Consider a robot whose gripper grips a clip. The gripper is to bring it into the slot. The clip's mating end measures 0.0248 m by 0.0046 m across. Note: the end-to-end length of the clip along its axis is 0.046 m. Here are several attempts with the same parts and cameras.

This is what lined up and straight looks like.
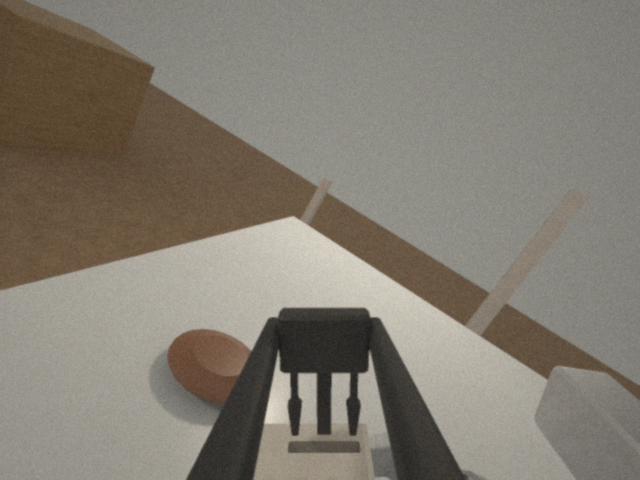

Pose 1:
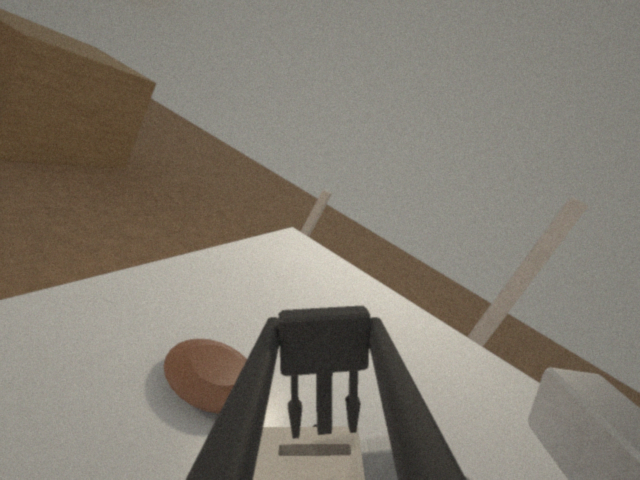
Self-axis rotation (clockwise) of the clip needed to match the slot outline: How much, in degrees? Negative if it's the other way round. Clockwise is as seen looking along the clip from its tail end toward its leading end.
7
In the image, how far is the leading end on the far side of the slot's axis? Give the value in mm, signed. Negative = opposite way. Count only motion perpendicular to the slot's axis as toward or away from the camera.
0.3
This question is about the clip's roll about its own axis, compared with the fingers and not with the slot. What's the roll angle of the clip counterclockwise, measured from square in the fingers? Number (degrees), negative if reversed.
7
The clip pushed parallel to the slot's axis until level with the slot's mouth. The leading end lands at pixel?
(324, 448)
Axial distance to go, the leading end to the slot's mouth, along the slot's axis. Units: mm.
7.6 mm

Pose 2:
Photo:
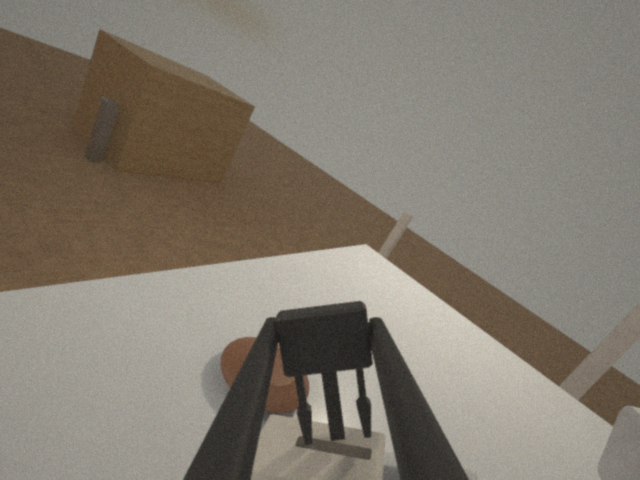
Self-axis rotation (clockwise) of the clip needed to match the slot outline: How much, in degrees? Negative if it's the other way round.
13
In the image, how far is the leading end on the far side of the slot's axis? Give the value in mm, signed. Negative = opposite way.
2.2
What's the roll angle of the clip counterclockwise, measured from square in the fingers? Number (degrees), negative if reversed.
0
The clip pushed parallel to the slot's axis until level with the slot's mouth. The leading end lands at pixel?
(337, 443)
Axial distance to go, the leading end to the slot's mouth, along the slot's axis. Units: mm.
2.5 mm

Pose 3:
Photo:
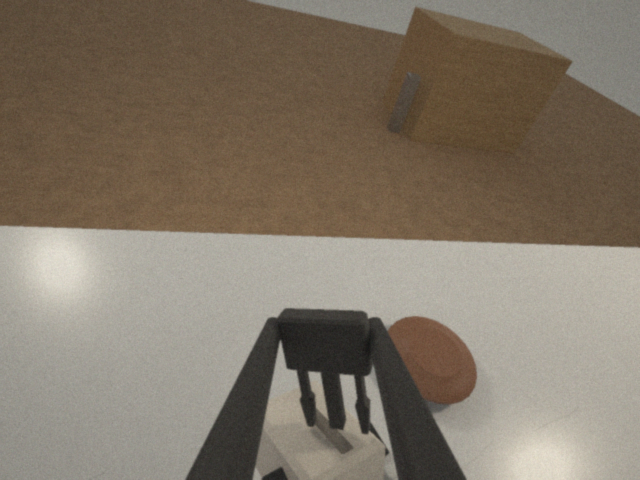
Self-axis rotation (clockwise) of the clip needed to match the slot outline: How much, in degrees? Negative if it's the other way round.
39
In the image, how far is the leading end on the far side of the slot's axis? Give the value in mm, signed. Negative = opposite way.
-1.9
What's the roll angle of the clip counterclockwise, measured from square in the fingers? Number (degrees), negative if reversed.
-16
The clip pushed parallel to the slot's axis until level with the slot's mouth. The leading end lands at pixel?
(338, 432)
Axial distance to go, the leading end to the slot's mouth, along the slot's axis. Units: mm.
3.0 mm

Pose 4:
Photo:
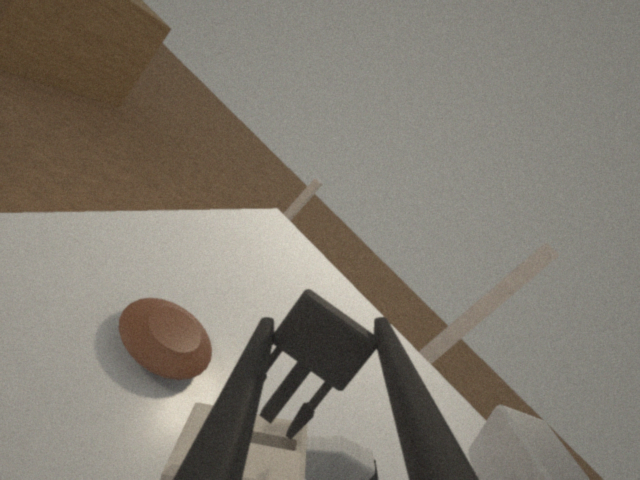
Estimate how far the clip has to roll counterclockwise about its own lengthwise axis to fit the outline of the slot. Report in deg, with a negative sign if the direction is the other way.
10
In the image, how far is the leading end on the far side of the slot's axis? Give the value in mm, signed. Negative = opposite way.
0.1
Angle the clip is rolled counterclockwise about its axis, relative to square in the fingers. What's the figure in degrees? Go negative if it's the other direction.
-10
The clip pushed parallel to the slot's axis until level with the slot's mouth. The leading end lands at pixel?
(261, 438)
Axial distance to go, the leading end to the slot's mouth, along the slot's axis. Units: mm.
9.5 mm

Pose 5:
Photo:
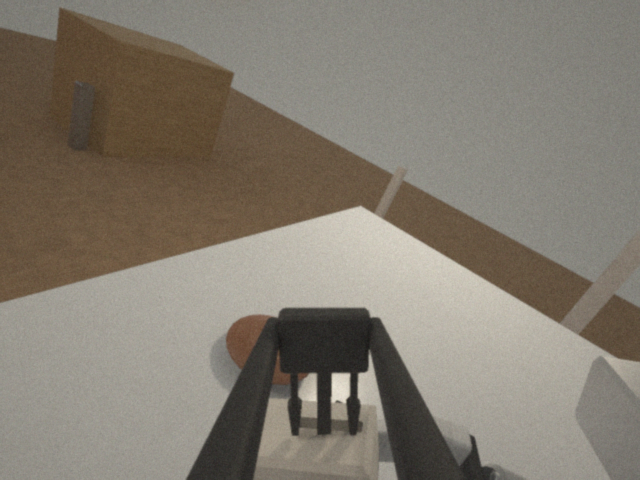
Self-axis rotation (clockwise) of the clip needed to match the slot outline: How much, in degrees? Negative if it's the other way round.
12
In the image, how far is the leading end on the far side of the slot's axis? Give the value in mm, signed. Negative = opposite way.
-4.0
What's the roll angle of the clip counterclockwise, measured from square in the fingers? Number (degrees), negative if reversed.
1
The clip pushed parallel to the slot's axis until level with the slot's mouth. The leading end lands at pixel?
(324, 433)
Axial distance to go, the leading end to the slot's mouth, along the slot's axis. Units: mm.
1.2 mm

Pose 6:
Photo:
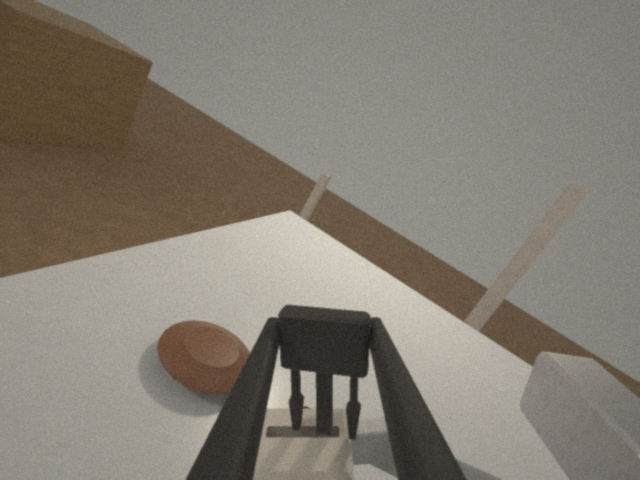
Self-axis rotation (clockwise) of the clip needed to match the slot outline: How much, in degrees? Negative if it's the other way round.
-12
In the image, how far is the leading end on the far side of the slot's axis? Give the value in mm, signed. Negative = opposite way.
0.3
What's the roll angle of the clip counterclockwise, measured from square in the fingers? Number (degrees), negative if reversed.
-12
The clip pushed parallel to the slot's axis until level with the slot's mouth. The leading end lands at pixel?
(324, 430)
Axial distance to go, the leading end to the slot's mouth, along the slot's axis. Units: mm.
0.2 mm

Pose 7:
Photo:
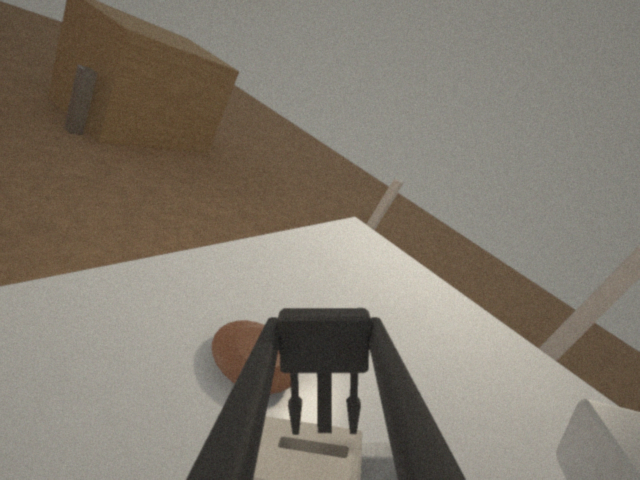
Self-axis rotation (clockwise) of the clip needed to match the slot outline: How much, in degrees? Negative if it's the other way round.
11
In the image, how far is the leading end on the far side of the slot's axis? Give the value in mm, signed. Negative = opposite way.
-1.3
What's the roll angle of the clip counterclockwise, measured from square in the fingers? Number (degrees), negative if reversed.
0
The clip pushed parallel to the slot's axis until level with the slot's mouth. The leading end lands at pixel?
(324, 449)
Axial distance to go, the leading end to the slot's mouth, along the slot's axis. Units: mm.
8.7 mm
